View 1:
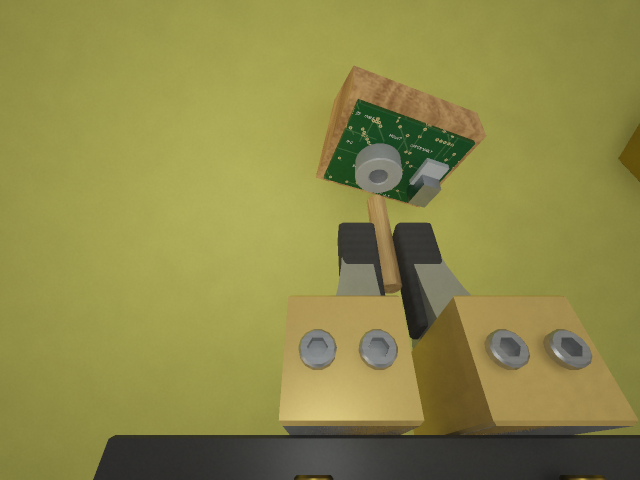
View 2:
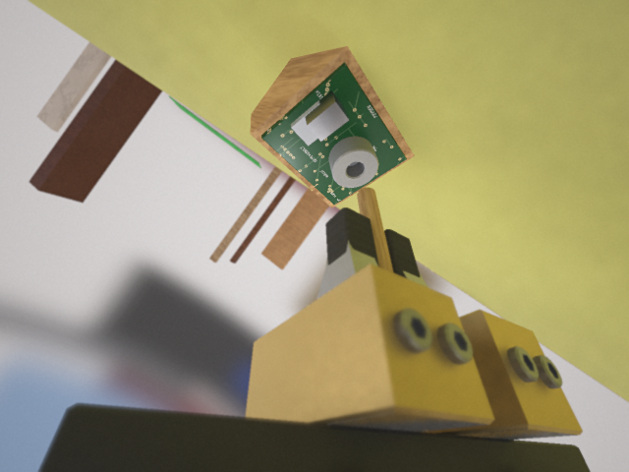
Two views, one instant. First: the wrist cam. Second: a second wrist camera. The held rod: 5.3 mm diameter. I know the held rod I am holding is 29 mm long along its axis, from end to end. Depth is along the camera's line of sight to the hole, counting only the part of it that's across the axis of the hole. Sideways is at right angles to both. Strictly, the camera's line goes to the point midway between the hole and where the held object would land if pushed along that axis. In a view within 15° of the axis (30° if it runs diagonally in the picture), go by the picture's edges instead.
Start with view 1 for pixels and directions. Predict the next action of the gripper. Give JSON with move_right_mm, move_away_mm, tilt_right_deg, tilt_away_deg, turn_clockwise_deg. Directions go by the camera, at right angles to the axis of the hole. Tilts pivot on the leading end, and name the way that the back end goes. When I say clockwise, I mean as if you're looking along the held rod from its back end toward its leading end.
{"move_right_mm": 1.2, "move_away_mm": 0.2, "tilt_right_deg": -5, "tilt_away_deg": 3, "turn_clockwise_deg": 0}

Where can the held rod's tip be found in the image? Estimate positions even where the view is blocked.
x=375, y=200

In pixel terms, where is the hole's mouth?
x=378, y=177

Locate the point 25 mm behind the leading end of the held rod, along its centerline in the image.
x=388, y=274

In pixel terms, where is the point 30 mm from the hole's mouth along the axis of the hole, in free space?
x=383, y=260

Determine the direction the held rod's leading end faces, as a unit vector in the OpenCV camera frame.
[0.00, -0.78, 0.63]

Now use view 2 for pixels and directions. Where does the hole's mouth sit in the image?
x=355, y=170

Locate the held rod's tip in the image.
x=366, y=193

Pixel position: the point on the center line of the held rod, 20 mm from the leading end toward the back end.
x=376, y=249

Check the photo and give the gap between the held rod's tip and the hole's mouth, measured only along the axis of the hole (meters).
0.0099 m

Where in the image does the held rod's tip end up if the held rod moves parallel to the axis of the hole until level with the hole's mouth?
x=358, y=171

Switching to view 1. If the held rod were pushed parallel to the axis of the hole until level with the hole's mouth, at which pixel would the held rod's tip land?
x=374, y=177

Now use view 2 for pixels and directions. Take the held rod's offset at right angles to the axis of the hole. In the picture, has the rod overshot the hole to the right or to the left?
It has overshot to the right.

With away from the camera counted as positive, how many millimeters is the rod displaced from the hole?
1.0 mm

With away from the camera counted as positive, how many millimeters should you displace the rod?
-1.0 mm
